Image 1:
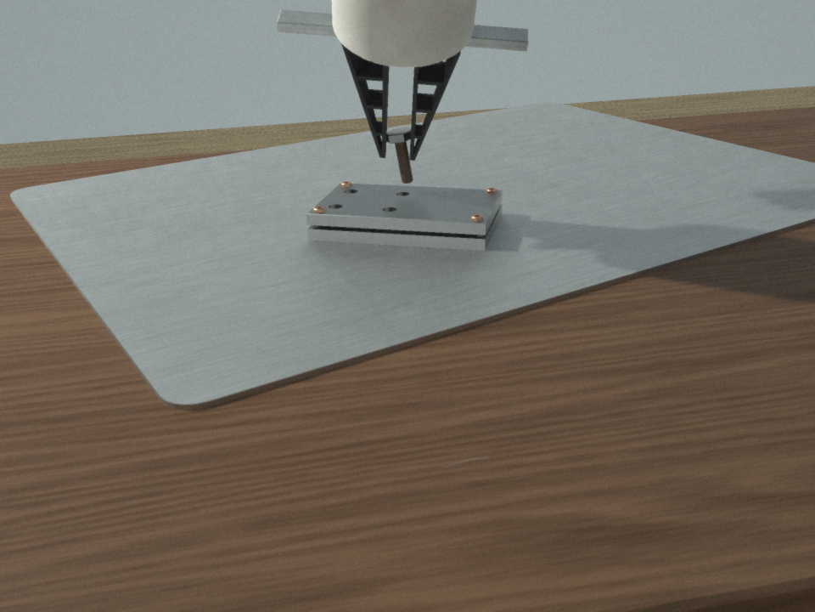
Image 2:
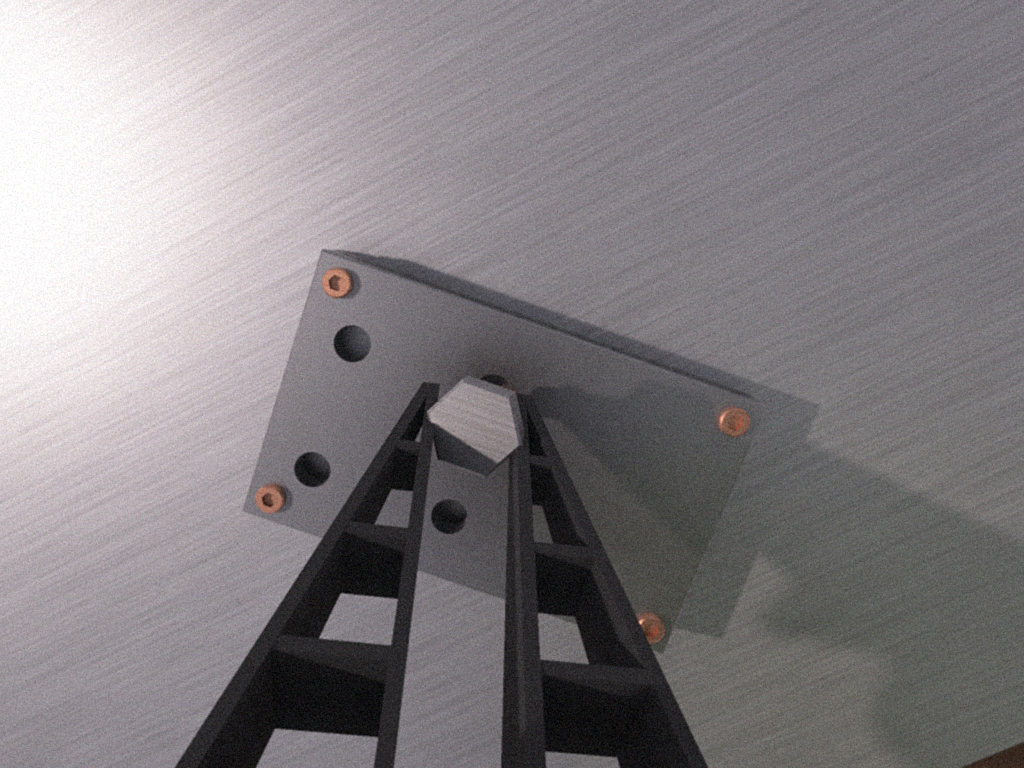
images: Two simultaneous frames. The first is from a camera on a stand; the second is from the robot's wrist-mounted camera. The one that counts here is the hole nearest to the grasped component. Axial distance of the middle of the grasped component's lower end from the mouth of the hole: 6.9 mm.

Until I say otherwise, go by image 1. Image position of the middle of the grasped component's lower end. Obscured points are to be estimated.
(407, 182)
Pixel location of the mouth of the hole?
(402, 194)
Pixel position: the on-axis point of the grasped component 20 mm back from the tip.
(401, 148)
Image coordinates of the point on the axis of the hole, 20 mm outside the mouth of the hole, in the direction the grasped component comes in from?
(401, 160)
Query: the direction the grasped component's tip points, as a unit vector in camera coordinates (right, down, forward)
[0.17, 0.90, 0.39]
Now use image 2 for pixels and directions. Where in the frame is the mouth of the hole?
(492, 392)
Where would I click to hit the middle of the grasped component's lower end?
(505, 401)
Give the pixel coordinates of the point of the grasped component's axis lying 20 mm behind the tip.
(485, 418)
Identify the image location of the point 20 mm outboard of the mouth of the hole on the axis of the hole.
(487, 410)
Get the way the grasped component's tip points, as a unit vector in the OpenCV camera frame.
[0.17, -0.13, 0.98]
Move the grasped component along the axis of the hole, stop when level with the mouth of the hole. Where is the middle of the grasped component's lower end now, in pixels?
(506, 395)
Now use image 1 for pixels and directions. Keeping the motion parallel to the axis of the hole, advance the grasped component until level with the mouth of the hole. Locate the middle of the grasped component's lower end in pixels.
(408, 193)
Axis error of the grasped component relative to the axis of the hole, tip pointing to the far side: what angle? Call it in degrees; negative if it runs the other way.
-1
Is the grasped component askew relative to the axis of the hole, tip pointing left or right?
Right
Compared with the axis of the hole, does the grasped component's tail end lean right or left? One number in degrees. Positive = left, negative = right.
8
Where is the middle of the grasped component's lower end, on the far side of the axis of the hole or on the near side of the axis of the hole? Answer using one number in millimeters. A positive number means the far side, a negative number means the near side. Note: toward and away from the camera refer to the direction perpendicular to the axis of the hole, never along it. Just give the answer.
-0.3
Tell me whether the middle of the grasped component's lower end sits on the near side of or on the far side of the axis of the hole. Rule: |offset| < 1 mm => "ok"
ok
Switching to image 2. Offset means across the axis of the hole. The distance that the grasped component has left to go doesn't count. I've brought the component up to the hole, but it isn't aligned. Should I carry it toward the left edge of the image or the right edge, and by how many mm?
The left edge, 3.0 mm
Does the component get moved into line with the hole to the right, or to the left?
left
